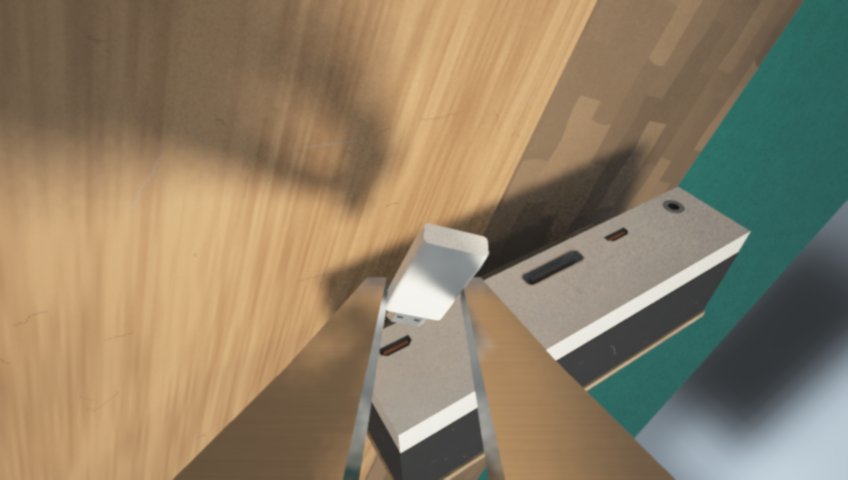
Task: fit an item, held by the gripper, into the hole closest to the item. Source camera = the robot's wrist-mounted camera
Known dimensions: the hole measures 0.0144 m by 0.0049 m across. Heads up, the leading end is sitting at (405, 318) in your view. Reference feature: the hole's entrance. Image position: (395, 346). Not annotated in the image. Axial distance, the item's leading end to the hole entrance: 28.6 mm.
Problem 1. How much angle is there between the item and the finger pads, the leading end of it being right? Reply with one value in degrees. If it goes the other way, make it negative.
-19.2
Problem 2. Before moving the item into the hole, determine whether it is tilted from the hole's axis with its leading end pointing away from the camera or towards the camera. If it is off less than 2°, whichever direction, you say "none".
Away
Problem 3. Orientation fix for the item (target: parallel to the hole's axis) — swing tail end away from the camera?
Yes
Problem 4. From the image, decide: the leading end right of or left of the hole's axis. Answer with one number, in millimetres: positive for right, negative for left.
4.3
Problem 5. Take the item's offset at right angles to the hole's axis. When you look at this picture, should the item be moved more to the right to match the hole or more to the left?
left
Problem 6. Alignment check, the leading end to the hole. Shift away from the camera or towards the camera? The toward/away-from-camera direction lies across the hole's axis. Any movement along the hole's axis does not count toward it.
Away
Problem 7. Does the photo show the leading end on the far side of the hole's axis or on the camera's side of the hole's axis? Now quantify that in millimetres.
8.1 mm to the camera's side
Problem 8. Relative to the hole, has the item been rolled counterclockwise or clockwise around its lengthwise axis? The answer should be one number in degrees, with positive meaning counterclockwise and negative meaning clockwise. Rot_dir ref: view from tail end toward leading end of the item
-30.9
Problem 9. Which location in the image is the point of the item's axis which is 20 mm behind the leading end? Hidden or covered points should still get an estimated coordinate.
(423, 290)
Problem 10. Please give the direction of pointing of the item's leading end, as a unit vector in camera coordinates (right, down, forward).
[-0.33, 0.58, 0.75]
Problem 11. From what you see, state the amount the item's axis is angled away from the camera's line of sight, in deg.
32.7
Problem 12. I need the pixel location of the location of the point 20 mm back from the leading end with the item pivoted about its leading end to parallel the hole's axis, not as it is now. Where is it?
(402, 281)
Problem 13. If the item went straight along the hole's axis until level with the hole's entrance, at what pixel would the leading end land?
(407, 362)
